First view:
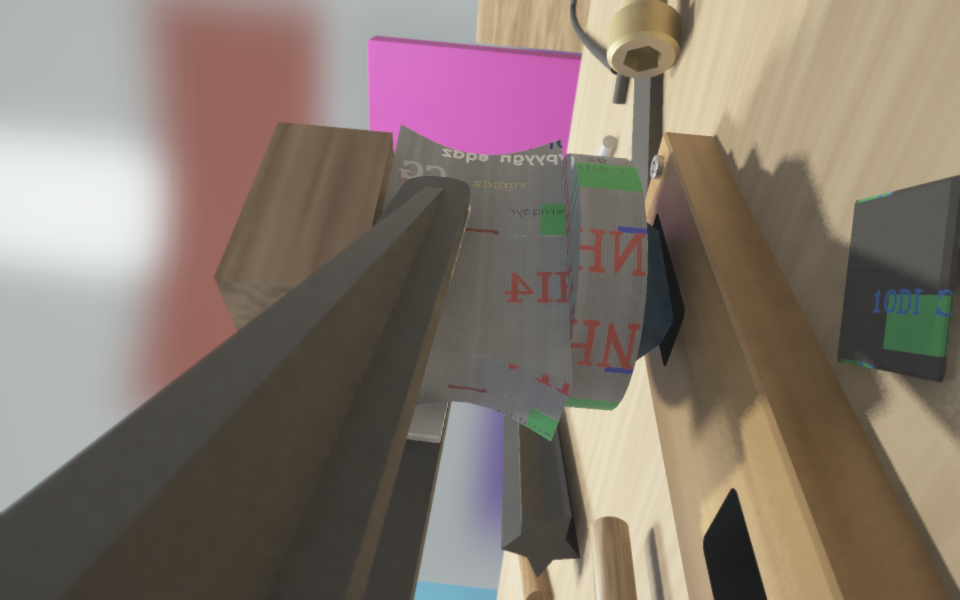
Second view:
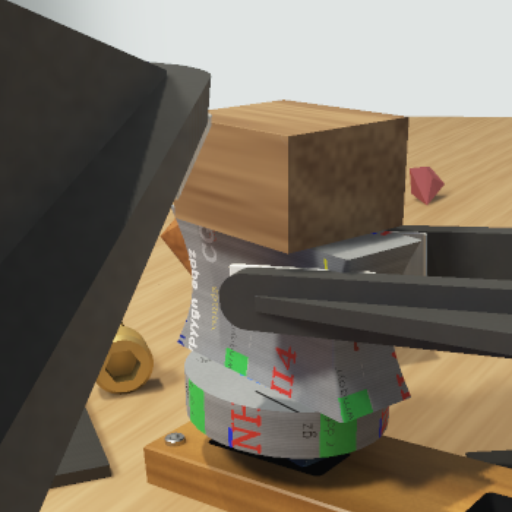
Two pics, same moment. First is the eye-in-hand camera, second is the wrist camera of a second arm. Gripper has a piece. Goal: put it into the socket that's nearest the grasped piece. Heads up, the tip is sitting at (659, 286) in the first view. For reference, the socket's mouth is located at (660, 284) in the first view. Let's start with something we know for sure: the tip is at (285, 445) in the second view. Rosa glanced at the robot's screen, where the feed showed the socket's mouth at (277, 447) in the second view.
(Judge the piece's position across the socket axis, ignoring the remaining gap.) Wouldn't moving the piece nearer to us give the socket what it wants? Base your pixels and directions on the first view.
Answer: No
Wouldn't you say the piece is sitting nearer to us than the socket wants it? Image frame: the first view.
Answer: Yes
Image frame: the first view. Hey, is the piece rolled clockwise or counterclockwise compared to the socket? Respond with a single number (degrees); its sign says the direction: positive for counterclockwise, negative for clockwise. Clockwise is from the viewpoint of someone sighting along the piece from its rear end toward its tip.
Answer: -13.6
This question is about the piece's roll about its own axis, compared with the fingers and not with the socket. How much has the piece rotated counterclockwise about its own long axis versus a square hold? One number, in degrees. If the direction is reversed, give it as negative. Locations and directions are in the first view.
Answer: -24.6
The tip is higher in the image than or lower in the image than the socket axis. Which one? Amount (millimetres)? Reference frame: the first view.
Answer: 0.3 mm lower
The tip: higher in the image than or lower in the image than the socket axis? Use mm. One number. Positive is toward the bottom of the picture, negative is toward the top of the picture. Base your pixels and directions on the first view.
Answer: 0.3
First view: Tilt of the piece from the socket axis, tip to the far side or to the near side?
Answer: far side
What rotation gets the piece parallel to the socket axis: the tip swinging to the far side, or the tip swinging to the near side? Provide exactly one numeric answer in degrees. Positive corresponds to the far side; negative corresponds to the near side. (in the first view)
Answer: -2.6
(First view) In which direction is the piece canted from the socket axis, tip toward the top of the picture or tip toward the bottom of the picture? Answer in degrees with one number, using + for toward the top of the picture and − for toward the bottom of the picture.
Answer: 0.8
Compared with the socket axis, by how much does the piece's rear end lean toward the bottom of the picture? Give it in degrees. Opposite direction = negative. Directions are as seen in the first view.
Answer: 0.8
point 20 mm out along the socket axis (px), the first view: (556, 273)
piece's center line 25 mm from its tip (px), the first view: (527, 274)
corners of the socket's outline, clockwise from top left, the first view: (657, 210), (686, 311), (664, 370), (641, 264)
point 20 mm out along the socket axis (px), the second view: (273, 367)
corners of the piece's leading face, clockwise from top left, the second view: (243, 434), (269, 425), (328, 457), (302, 467)
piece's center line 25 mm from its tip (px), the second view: (285, 344)
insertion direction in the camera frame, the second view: [0.07, 0.91, 0.42]
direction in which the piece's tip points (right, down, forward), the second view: [0.03, 0.90, 0.43]
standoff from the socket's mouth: 0.7 mm
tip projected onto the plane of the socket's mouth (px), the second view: (285, 448)
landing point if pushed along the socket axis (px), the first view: (662, 286)
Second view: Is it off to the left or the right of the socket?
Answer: right
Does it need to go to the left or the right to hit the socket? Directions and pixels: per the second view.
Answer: left
